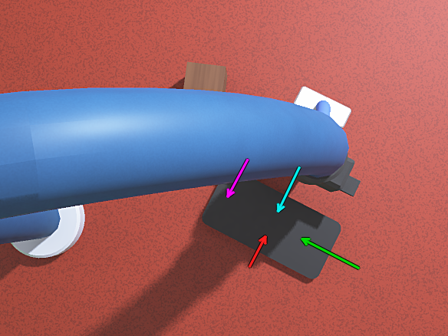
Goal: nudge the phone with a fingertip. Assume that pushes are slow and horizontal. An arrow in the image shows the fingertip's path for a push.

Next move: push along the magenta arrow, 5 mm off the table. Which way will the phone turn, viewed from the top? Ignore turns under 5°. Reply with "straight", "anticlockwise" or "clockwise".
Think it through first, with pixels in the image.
The push goes from (247, 159) to (227, 196).
In the image, it goes mostly down.
The center of mass is at (271, 222).
The push's line passes left of the center of mass.
Pushing down, left of the center of mass, turns it counterclockwise.
Answer: anticlockwise
